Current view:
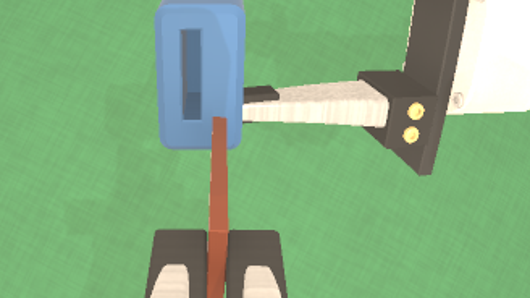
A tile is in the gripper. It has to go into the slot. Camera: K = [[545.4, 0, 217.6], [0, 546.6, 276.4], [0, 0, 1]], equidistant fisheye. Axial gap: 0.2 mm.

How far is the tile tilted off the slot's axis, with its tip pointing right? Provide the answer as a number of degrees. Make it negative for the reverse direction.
0

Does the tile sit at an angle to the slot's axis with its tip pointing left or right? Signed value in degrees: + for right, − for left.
0

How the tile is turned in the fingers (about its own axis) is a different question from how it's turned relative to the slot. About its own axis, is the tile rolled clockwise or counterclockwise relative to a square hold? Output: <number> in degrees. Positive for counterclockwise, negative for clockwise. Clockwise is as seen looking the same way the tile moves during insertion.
-2

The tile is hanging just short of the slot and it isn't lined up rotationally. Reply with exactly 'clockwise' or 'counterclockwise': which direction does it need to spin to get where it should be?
counterclockwise

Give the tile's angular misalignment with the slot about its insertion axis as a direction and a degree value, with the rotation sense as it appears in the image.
clockwise 2 deg

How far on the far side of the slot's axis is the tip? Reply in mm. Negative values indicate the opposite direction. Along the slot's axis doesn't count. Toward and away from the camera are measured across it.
17.8

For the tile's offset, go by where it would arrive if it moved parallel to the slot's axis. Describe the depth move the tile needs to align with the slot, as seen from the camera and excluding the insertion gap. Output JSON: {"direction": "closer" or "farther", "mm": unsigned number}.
{"direction": "closer", "mm": 17.8}
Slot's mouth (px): (191, 77)
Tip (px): (217, 155)
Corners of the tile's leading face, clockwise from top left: (212, 116), (226, 116), (222, 192), (209, 191)
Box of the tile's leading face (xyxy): [209, 116, 226, 192]
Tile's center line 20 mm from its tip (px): (217, 207)
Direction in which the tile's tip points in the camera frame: [0.01, -0.66, 0.75]
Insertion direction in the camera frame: [0.01, -0.66, 0.75]
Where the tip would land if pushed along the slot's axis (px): (217, 155)
